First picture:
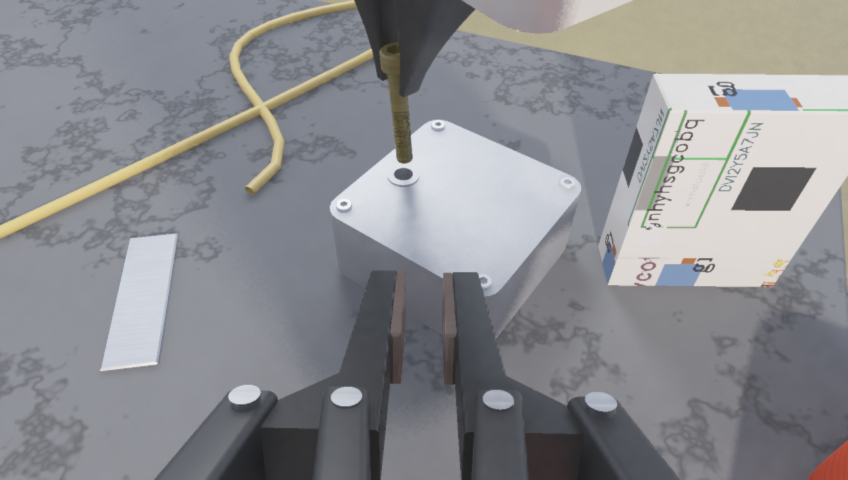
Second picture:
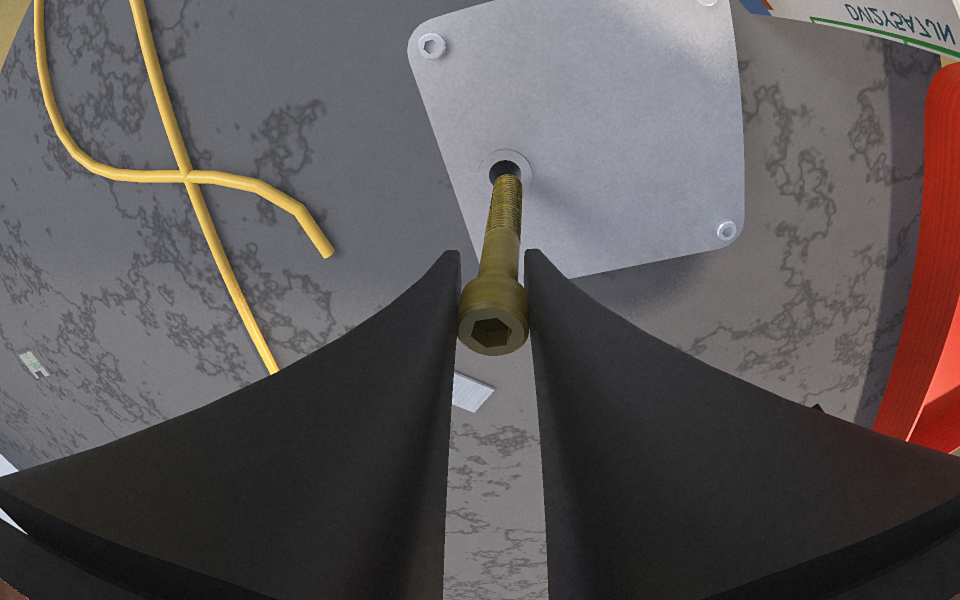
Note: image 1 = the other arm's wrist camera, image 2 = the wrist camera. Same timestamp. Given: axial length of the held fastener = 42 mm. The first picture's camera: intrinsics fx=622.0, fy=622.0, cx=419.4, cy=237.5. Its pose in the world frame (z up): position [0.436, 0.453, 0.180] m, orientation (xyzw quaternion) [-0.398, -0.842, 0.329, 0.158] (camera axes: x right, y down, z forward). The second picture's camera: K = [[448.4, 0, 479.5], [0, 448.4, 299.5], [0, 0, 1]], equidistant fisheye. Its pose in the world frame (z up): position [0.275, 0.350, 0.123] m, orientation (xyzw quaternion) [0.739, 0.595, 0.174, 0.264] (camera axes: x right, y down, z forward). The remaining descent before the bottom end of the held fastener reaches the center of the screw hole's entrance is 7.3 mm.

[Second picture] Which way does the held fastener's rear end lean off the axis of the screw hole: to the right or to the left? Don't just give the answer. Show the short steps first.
Tip at [508, 187]
30 mm back along its center line: [498, 274]
If it were straight, that would be at [507, 267]
The difference has a component of 9.1 px to the left
At about 6.97 px/mm, that's 9.1 / 6.97 = 1.3 mm
Its rear end leans asin(1.3 / 30) = 2° that way, so its tip points to the right
Answer: left
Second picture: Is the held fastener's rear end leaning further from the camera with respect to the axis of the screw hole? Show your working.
If it were straight, the held fastener would be seen about 22° from end-on
It's seen about 25° from end-on
Its rear end leans 25 - 22 = 3° further from the camera, so its tip points nearer to the camera
Answer: yes
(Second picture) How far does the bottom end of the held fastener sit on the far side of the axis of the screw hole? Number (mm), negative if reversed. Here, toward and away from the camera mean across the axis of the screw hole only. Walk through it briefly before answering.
The second picture: tip at [508, 187], screw hole at [505, 175]
The first picture: tip at [404, 158], screw hole at [403, 174]
Let g be the gap along the axis, d the offset away from the second picture's camera, and s the offset to the right in the second picture
s ≈ 0.6 mm
In the second picture it looks 2.3 mm out along the axis: 0.35 g + 0.94 d - 0.01 s = 2.3
In the first picture it looks 5.3 mm out along the axis: 0.75 g - 0.39 d - 0.53 s = 5.3
Solving: g = 7.3 mm, d = -0.3 mm
Answer: -0.3
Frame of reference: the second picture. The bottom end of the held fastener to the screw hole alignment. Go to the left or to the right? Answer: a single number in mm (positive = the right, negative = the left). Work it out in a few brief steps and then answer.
Tip at [508, 187], screw hole at [505, 175]
Gap along the axis ≈ 7.3 mm
Pushed straight in, it lands at [508, 174]
Its miss has a component of 2.9 px to the right
Scale that way ≈ 4.65 px/mm
Offset = 2.9 / 4.65 = 0.6 mm
Answer: -0.6
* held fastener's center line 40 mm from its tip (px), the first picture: [395, 56]
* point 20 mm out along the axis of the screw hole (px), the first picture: [402, 129]
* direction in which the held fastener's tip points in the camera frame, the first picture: [0.06, 0.69, 0.73]
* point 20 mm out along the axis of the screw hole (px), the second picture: [504, 215]
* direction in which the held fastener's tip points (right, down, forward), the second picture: [0.10, -0.63, 0.77]
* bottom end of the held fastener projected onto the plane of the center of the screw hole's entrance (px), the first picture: [405, 174]
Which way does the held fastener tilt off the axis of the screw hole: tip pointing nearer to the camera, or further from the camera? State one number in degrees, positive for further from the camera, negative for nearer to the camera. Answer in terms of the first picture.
-1
